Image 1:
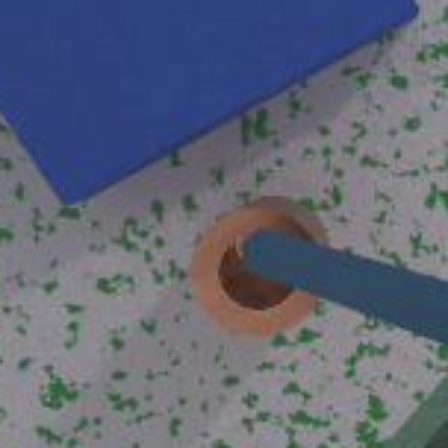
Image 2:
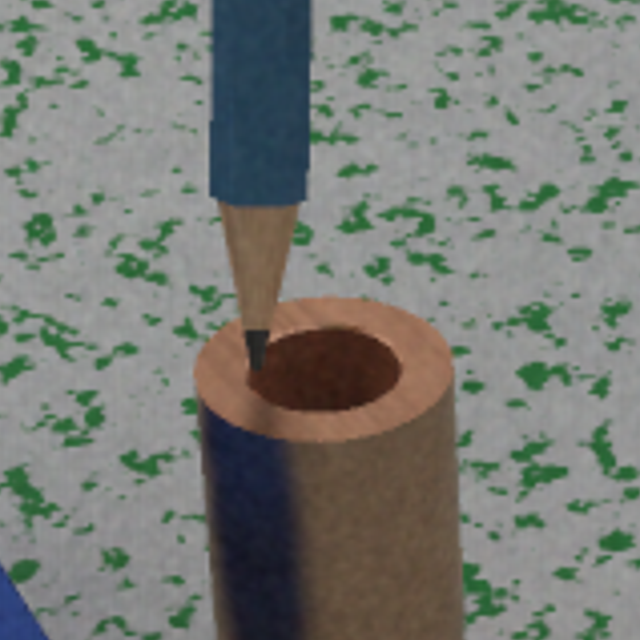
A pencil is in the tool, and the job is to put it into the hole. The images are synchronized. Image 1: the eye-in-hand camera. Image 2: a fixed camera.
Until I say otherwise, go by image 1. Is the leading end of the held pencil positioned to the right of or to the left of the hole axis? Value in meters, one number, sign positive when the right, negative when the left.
-0.003
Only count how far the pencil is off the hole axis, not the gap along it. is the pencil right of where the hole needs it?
no
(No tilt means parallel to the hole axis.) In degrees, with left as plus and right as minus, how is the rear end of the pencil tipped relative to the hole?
-21°
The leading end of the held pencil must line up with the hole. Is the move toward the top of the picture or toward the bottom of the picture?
down
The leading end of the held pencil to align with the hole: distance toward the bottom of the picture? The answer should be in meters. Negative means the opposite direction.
0.006
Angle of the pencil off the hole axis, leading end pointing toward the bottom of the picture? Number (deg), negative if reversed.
-1
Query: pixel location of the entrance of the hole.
[258, 273]
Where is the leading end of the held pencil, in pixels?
[236, 243]
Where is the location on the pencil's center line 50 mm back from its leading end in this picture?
[332, 275]
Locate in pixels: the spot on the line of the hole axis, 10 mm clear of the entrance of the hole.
[253, 278]
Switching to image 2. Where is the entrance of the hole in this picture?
[324, 367]
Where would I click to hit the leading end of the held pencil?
[256, 370]
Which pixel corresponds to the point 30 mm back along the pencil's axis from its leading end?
[261, 47]
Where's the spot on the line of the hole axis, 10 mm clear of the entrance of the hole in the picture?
[318, 277]
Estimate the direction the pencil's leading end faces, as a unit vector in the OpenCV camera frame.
[-0.06, 0.96, 0.29]
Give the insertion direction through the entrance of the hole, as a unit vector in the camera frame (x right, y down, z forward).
[-0.03, 0.79, 0.62]
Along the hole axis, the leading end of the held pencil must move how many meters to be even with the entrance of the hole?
0.002 m
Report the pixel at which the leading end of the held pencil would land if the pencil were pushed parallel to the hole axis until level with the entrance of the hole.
[257, 386]
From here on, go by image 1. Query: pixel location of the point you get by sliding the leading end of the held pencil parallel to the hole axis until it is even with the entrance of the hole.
[237, 242]
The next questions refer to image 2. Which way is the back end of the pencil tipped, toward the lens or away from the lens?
Away from the lens
